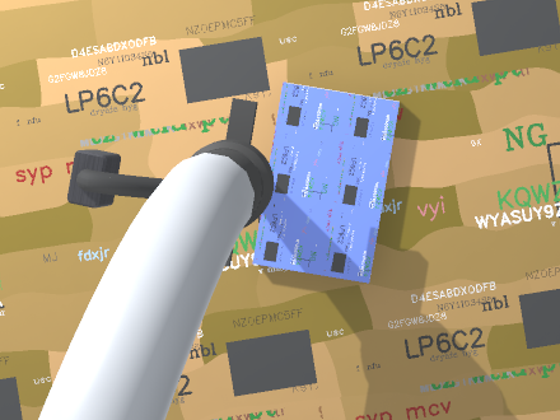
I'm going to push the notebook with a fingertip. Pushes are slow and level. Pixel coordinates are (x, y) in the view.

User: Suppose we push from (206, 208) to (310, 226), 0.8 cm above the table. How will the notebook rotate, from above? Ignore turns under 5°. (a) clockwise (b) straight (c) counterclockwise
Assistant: c
